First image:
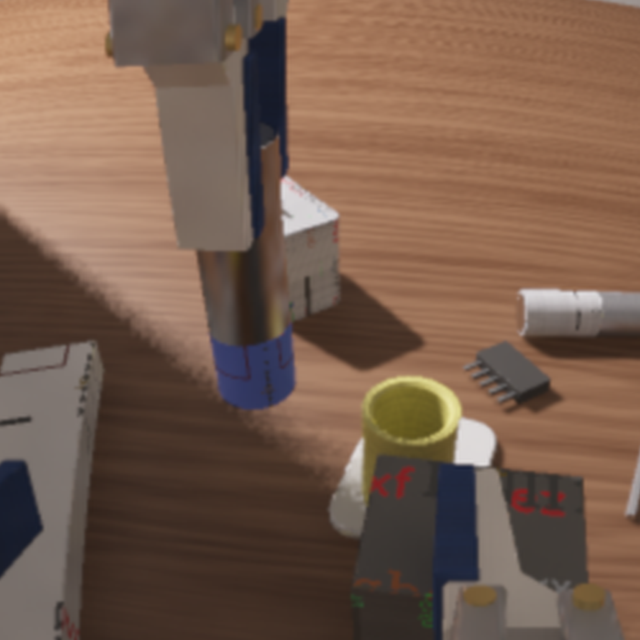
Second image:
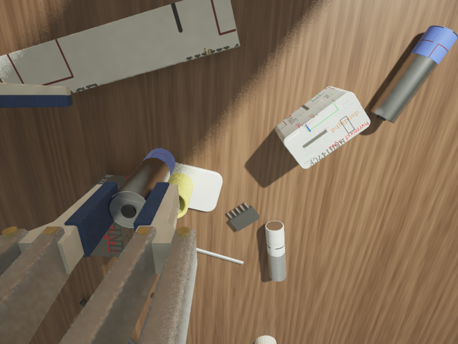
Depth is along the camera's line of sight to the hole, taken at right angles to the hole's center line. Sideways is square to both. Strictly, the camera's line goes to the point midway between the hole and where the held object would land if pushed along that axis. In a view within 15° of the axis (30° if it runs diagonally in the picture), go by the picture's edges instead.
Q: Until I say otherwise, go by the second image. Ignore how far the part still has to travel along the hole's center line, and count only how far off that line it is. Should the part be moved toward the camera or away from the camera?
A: away from the camera
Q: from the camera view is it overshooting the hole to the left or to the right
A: to the left
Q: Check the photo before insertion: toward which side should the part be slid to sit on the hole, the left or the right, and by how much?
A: The right, 21.6 mm
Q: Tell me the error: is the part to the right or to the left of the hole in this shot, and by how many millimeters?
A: To the left, 21.6 millimeters
